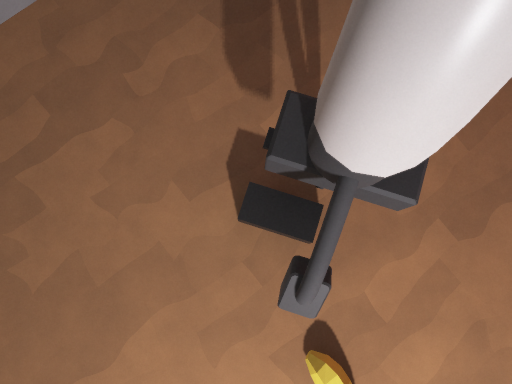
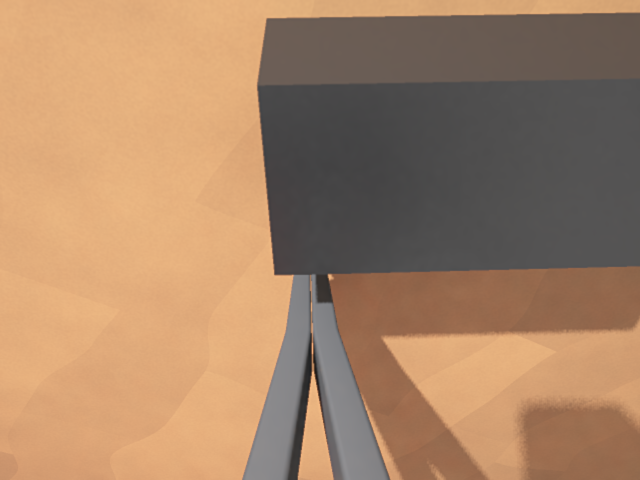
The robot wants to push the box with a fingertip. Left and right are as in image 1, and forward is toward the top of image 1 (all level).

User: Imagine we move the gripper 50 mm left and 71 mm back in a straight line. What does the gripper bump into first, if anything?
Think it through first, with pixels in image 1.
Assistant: Path of the gripper's tip: (321, 180) to (275, 246)
Height above the table: 6 mm to 6 mm
After 21 mm, a finger hits the box at (316, 202).
Answer: The box
